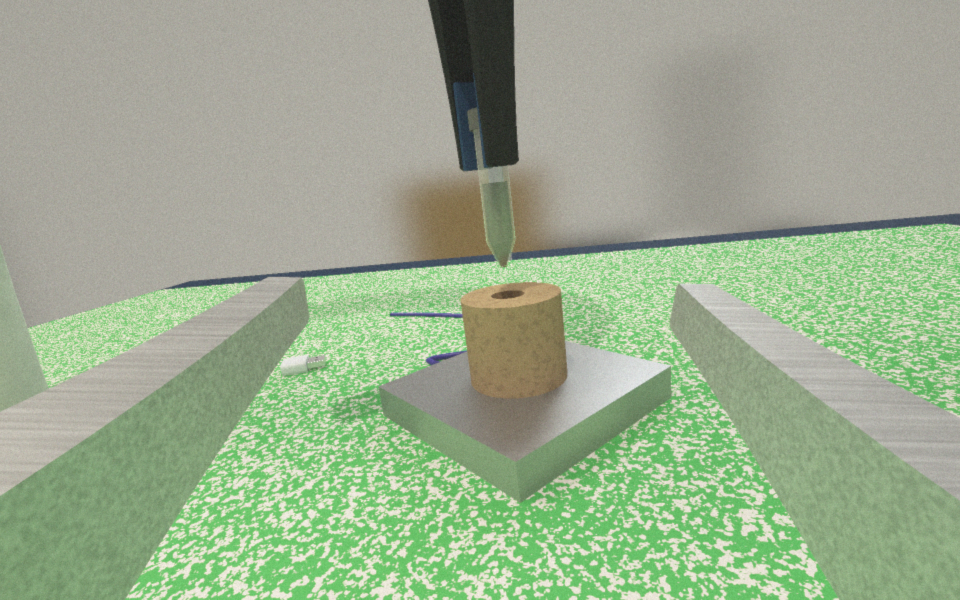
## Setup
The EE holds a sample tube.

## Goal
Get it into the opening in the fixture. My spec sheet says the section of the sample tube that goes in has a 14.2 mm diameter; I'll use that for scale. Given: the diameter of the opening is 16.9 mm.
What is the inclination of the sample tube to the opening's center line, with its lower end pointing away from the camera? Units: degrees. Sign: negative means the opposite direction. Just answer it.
0
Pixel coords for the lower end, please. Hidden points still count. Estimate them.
(503, 266)
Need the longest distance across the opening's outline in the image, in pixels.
34
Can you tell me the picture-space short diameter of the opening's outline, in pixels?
8
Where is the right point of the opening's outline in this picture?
(524, 292)
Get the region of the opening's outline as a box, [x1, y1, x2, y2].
[490, 290, 524, 299]
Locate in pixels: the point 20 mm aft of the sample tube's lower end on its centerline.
(499, 226)
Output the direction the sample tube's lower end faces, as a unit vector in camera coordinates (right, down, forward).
[0.12, 0.96, 0.24]
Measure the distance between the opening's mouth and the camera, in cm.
23.5 cm
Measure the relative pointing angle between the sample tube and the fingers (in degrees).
0
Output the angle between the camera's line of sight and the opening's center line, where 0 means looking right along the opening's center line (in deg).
76
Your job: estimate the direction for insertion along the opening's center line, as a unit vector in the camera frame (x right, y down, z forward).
[0.12, 0.96, 0.24]
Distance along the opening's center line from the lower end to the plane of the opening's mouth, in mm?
14.0 mm
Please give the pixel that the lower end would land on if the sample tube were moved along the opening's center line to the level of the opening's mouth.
(506, 294)
